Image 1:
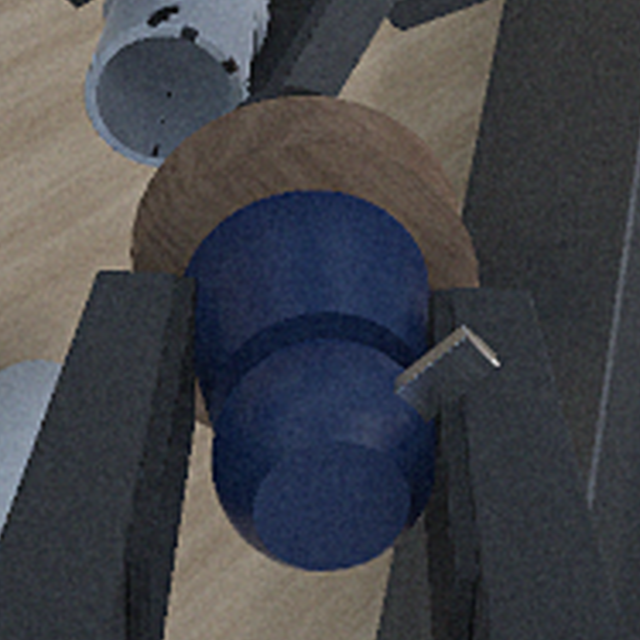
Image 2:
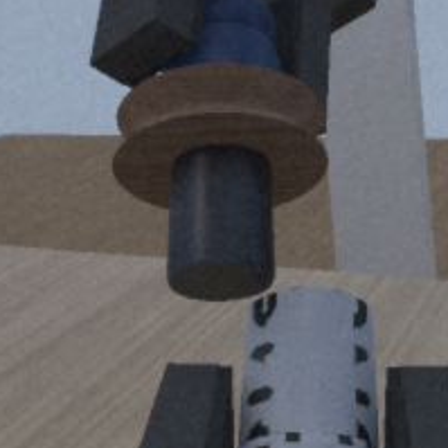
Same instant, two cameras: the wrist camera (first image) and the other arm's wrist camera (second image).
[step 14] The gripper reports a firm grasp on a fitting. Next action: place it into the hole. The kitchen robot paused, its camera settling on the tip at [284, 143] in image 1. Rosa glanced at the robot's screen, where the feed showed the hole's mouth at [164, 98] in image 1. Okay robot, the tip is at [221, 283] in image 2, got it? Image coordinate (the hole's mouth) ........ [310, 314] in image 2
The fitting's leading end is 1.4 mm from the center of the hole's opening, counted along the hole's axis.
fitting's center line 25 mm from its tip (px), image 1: [301, 272]
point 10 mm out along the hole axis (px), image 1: [153, 142]
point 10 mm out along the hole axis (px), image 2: [310, 257]
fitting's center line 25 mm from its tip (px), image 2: [221, 143]
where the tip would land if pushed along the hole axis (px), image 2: [220, 291]
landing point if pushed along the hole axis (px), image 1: [284, 137]

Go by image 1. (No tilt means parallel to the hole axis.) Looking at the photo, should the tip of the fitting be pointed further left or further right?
It should be pointed further right.

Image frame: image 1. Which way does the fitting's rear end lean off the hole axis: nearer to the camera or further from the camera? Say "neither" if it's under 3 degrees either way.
neither

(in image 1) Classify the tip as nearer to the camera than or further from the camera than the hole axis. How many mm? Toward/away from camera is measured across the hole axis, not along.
further, 3.0 mm

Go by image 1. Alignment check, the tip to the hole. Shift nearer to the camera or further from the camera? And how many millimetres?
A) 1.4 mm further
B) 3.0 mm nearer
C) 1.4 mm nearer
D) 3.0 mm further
B
